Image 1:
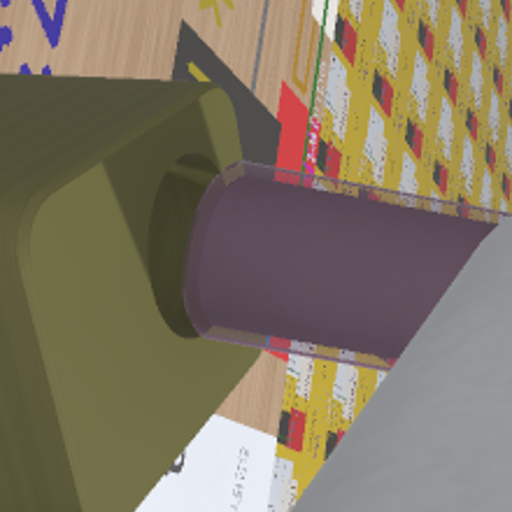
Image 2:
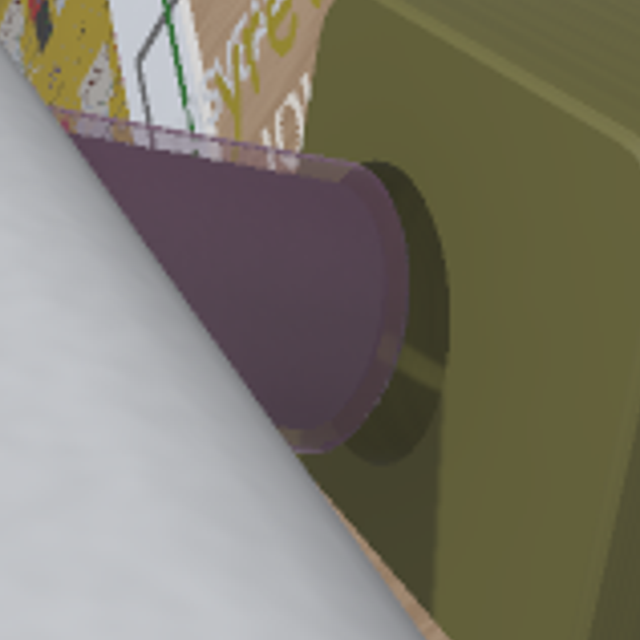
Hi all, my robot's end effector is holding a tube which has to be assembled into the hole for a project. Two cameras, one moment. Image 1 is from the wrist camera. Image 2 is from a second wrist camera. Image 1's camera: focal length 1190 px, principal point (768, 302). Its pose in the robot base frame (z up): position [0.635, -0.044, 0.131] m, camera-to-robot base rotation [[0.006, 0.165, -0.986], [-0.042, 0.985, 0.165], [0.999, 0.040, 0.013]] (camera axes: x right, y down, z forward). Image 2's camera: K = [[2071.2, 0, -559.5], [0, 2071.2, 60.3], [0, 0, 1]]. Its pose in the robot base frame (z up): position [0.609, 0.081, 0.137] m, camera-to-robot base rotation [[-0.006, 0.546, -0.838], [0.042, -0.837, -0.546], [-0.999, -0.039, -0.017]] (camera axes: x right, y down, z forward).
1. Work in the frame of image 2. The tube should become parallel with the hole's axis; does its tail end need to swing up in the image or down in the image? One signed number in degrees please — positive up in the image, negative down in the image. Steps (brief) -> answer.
Tip at (333, 308)
10 mm back along its center line: (214, 287)
If it were straight, that would be at (208, 304)
The difference has a component of 17.1 px up in the image
At about 12.68 px/mm, that's 17.1 / 12.68 = 1.3 mm
Its tail end leans asin(1.3 / 10) = 7° that way, so its tip points down in the image
Answer: -7
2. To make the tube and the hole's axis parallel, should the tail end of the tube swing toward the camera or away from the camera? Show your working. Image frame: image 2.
Tip at (333, 308)
10 mm back along its center line: (214, 287)
If it were straight, that would be at (208, 304)
The difference has a component of 3.9 px toward the camera
At about 4.94 px/mm, that's 3.9 / 4.94 = 0.8 mm
Its tail end leans asin(0.8 / 10) = 5° that way, so its tip points away from the camera
Answer: away
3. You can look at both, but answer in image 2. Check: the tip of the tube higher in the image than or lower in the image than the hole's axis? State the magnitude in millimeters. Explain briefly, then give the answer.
Tip at (333, 308), hole at (373, 311)
Gap along the axis ≈ 3.3 mm
Pushed straight in, it lands at (374, 310)
Its miss has a component of 1.8 px up in the image
Scale that way ≈ 12.64 px/mm
Offset = 1.8 / 12.64 = 0.1 mm
Answer: higher, 0.1 mm
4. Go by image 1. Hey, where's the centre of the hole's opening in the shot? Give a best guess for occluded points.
(195, 246)
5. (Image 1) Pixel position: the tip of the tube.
(220, 248)
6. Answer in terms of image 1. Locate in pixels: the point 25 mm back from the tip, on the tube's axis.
(412, 284)
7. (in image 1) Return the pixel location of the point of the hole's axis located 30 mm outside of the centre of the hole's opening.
(427, 255)
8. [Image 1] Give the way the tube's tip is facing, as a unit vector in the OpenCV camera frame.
[-0.98, -0.19, -0.06]
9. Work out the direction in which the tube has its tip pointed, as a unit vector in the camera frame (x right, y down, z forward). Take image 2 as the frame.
[0.98, 0.18, 0.08]
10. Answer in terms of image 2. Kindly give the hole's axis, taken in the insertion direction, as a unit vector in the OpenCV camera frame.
[1.00, 0.04, 0.02]
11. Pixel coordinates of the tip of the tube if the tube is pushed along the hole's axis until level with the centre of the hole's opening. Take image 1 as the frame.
(195, 247)
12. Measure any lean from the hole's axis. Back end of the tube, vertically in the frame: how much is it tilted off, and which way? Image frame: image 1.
9°, down
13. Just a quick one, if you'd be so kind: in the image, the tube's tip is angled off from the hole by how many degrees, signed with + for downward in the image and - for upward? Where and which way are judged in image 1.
-9°
